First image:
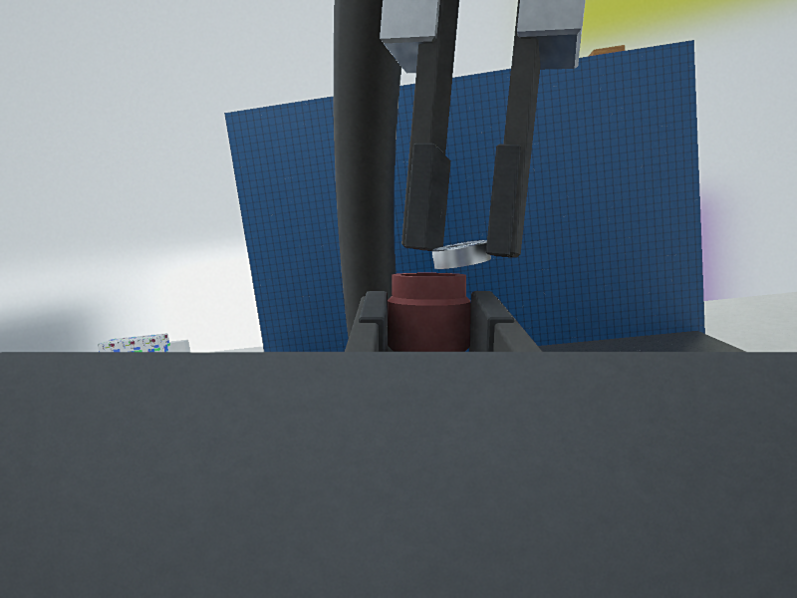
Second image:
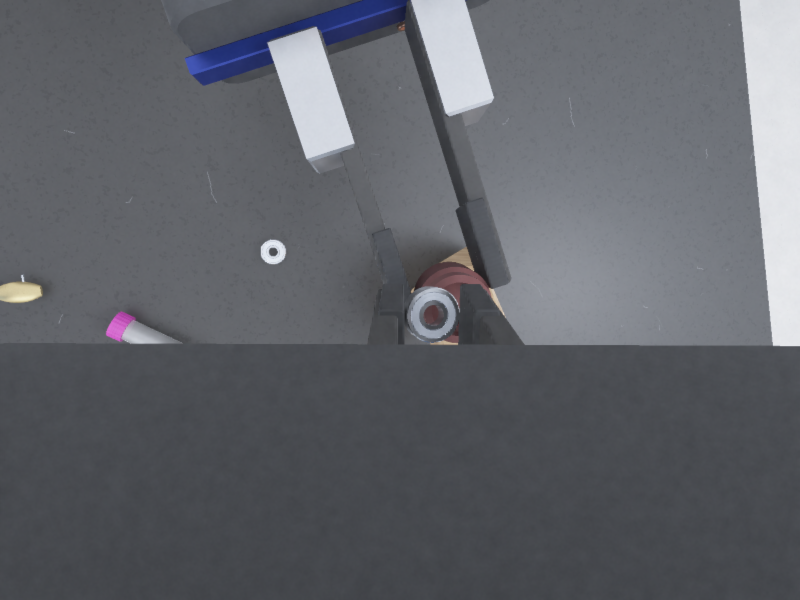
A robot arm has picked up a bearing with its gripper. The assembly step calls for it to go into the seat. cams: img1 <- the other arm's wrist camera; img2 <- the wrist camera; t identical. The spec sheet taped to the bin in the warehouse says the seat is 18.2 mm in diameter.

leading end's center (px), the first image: (462, 263)
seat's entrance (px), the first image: (429, 274)
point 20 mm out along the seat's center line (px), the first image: (429, 210)
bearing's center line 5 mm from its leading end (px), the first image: (460, 247)
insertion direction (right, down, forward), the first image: [0.00, 0.99, 0.11]
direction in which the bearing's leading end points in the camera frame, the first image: [0.18, 0.97, 0.16]
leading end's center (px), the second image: (428, 313)
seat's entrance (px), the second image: (459, 309)
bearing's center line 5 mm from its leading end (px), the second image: (433, 315)
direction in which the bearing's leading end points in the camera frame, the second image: [-0.22, -0.09, 0.97]
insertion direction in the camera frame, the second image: [-0.07, -0.20, 0.98]
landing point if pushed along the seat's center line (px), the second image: (427, 310)
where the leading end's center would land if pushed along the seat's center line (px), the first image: (462, 275)

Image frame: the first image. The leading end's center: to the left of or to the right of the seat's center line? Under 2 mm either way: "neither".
right

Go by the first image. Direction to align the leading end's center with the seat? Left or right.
left

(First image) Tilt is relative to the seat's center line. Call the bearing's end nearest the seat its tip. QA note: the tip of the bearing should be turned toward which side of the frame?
Left

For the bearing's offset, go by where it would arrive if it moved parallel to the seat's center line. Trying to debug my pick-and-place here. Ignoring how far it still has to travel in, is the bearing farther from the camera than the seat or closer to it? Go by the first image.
Closer

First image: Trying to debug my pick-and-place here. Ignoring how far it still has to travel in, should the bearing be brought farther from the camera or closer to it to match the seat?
Farther

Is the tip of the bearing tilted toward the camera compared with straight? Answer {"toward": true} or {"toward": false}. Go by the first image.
{"toward": false}
